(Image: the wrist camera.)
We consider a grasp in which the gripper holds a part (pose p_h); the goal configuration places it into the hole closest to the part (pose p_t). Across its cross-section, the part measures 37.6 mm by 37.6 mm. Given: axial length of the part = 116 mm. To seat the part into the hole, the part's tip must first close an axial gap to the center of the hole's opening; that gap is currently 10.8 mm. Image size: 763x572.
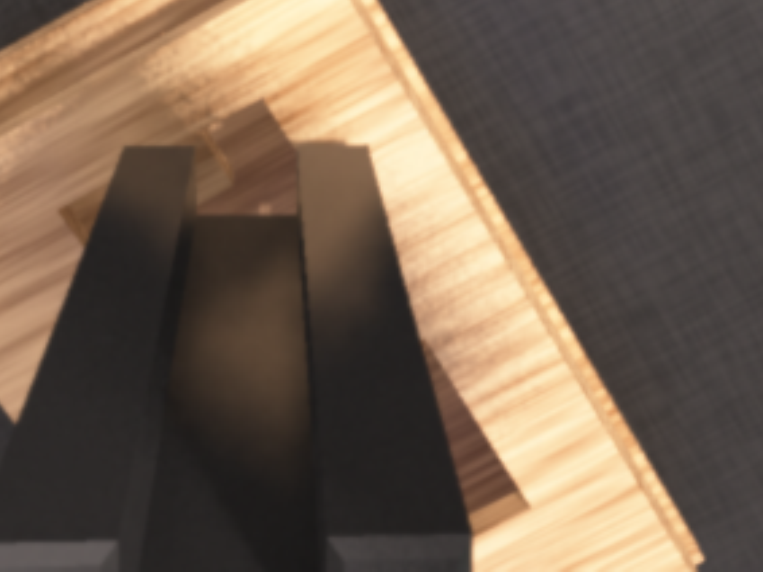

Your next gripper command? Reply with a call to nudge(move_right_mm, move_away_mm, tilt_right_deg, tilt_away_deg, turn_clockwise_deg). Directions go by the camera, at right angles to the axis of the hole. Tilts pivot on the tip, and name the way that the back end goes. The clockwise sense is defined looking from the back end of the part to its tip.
nudge(-4.4, 3.3, 2, 11, -30)
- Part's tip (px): (247, 260)
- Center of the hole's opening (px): (219, 244)
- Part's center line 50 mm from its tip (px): (241, 400)
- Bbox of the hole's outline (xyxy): [70, 104, 365, 377]
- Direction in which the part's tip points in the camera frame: [-0.03, -0.11, 0.99]
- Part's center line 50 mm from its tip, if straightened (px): (256, 471)
